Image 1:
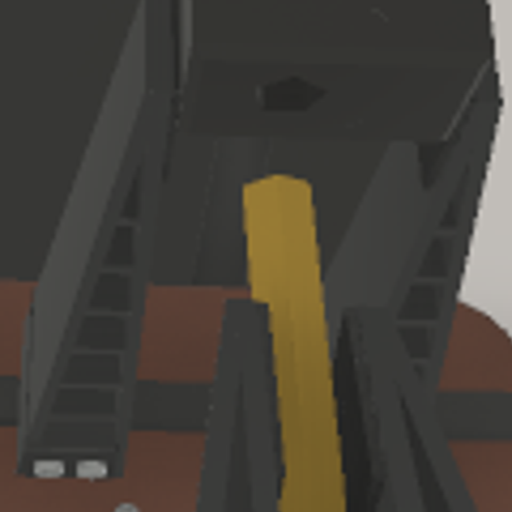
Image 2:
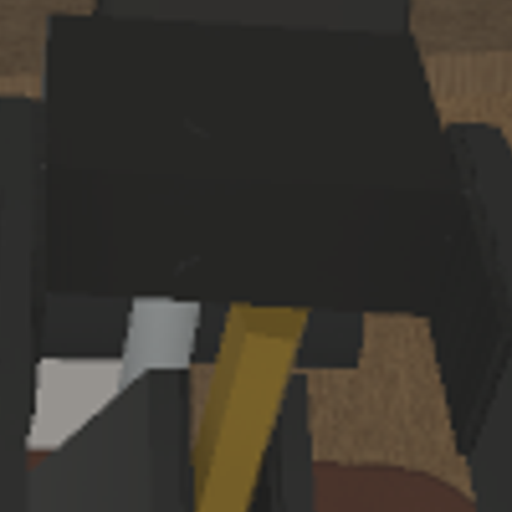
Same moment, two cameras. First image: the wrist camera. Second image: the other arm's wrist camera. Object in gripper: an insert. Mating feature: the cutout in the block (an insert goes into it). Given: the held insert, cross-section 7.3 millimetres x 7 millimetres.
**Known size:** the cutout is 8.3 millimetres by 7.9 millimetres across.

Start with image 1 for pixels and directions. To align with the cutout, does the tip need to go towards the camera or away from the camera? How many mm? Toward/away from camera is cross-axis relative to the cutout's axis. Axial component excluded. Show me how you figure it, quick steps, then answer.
Tip at (275, 189), cutout at (289, 95)
Gap along the axis ≈ 12.0 mm
Pushed straight in, it lands at (271, 95)
Its miss has a component of 1.6 px towards the camera
Scale that way ≈ 4.3 px/mm
Offset = 1.6 / 4.3 = 0.4 mm
Final answer: 0.4 mm away

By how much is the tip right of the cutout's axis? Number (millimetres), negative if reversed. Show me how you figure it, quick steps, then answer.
Tip at (275, 189), cutout at (289, 95)
Gap along the axis ≈ 12.0 mm
Pushed straight in, it lands at (271, 95)
Its miss has a component of 17.6 px left
Scale that way ≈ 8.84 px/mm
Offset = 17.6 / 8.84 = 2.0 mm
Final answer: -2.0
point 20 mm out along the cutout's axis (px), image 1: (297, 257)
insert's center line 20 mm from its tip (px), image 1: (293, 364)
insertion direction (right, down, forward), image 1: [0.03, -0.88, 0.47]
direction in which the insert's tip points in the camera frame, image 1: [-0.02, -0.88, 0.47]
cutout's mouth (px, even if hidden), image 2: (267, 221)
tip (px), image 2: (271, 312)
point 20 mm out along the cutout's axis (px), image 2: (238, 367)
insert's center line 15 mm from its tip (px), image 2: (242, 413)
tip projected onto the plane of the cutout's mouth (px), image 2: (290, 223)
